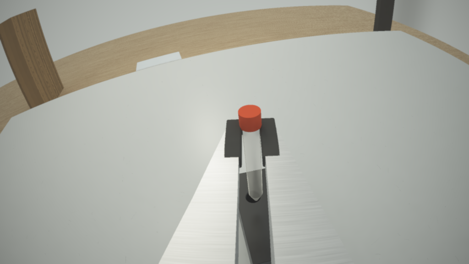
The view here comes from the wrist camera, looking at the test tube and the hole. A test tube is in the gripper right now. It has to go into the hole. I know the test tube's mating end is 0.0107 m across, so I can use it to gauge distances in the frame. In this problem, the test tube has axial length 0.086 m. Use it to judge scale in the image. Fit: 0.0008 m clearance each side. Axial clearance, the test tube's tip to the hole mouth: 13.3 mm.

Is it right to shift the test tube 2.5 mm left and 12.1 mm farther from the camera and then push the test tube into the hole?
Yes. It's already straight, so go ahead.

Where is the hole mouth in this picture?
[253, 196]

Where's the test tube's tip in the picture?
[256, 199]

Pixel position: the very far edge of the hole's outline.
[252, 191]

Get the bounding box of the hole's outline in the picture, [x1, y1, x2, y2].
[246, 191, 260, 202]

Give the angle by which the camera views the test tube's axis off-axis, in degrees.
33.9 deg

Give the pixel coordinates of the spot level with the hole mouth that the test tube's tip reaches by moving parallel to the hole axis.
[256, 208]

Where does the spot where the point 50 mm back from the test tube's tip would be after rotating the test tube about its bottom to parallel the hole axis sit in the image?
[254, 156]
